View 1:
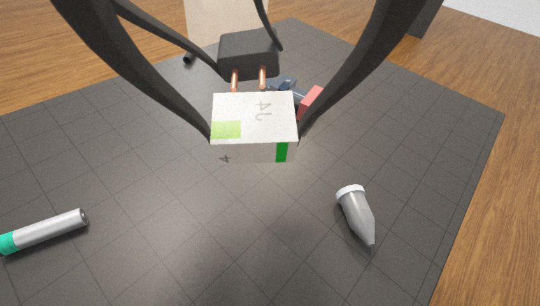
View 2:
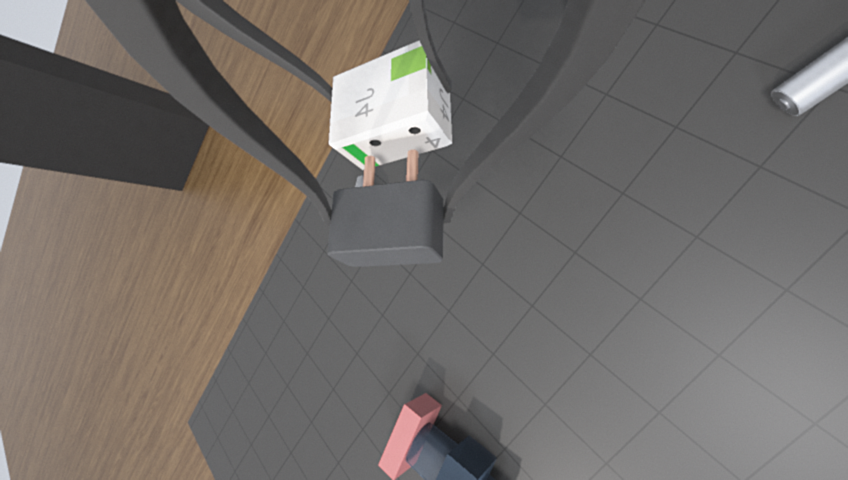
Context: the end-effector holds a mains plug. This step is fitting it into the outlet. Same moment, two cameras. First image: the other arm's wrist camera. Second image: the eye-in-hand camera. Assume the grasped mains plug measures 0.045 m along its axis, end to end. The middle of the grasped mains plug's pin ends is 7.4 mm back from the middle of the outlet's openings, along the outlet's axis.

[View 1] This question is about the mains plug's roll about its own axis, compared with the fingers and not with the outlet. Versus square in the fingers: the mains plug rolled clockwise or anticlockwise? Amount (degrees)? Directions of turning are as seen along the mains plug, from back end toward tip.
Anticlockwise, 20.5°
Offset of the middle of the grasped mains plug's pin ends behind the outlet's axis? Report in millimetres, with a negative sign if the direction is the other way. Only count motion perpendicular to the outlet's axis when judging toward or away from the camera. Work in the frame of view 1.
0.7
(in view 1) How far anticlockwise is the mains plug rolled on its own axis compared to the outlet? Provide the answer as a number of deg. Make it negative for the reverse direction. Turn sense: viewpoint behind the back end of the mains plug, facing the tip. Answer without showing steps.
-9.5
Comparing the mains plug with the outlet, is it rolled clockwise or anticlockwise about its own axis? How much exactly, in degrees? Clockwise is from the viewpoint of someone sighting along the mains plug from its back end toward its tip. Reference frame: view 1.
Clockwise, 9.5°
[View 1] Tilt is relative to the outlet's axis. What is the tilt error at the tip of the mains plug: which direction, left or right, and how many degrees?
Left, 2.7°
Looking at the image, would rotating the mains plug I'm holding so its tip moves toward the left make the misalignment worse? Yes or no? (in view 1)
Yes
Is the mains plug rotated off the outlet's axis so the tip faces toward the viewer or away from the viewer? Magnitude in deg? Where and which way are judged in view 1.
Toward, 0.1°
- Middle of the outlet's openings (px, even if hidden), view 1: (244, 96)
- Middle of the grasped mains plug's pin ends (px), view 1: (247, 89)
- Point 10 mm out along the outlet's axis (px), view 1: (244, 85)
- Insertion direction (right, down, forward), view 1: [0.04, 0.88, -0.47]
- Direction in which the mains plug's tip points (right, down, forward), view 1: [-0.01, 0.88, -0.48]
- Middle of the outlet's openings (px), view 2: (394, 136)
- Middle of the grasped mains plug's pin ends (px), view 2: (391, 154)
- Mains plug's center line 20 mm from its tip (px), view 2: (389, 198)
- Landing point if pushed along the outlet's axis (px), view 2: (391, 139)
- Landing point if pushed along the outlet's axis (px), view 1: (247, 97)
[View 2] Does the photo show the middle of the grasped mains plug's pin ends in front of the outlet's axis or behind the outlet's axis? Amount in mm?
Behind, 1.7 mm
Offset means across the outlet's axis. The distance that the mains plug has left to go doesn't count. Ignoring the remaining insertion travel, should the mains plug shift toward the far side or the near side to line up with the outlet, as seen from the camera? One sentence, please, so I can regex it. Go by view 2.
It should shift toward the near side.
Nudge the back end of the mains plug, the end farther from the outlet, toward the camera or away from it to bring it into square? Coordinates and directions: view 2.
Toward the camera
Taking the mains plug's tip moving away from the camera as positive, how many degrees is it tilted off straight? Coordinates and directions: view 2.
-1.7°
